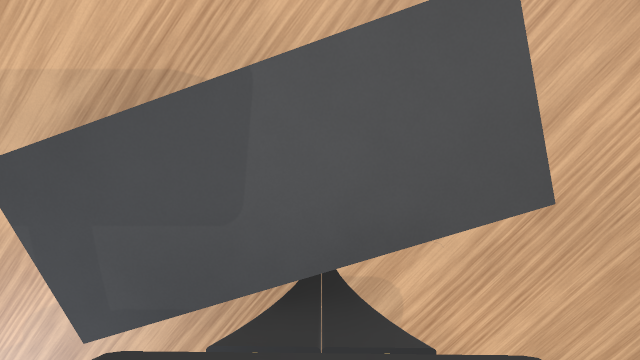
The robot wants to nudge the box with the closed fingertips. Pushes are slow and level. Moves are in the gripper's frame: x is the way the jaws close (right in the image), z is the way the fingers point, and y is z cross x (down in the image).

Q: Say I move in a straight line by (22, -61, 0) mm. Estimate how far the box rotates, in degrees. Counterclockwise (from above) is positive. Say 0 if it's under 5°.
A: 24

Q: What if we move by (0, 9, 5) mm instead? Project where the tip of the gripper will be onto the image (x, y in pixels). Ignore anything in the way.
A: (321, 285)

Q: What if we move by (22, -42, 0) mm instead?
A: (378, 180)
